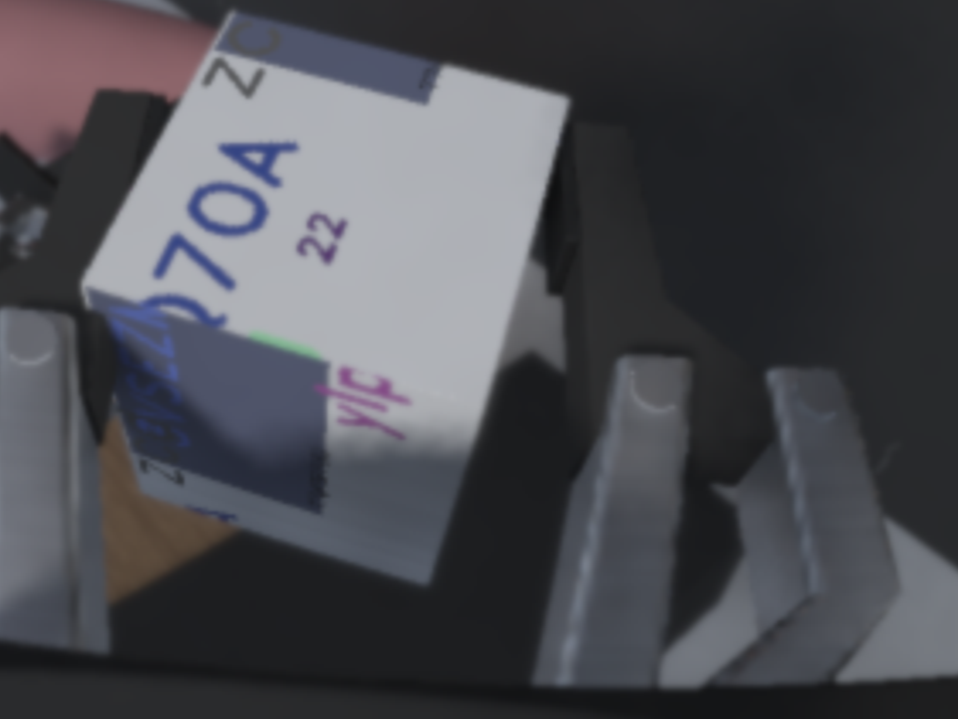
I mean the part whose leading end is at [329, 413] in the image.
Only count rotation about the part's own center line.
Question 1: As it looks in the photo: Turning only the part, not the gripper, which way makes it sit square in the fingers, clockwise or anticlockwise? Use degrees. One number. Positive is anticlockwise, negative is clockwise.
14
